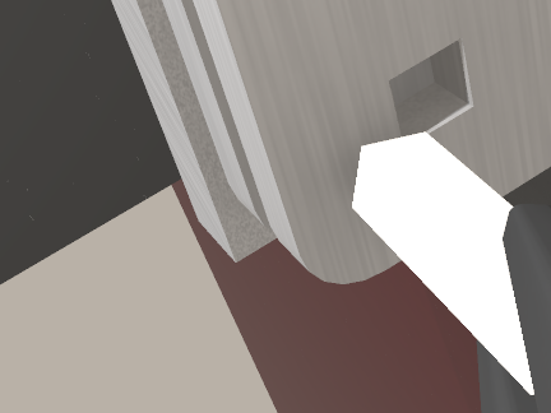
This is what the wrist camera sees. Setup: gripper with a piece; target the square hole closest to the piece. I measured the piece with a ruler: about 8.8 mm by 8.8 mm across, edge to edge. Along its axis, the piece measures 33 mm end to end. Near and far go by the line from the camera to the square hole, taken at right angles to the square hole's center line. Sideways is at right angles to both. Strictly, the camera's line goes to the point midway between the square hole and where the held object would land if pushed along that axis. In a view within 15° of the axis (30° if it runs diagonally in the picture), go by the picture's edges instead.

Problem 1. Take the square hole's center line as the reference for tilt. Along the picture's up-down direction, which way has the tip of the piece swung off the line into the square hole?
Upward
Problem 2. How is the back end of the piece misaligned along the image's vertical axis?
Tilted down
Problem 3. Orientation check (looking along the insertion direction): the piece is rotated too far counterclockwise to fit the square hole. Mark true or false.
False
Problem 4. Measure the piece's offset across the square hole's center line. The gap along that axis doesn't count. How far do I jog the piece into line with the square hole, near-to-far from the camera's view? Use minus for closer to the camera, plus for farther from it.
+0.8 mm
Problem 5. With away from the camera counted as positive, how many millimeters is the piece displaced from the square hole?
-0.8 mm
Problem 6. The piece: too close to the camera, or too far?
Too close
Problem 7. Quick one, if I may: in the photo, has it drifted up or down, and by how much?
Down, 10.3 mm
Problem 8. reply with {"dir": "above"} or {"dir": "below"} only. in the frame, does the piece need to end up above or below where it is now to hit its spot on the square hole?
{"dir": "above"}
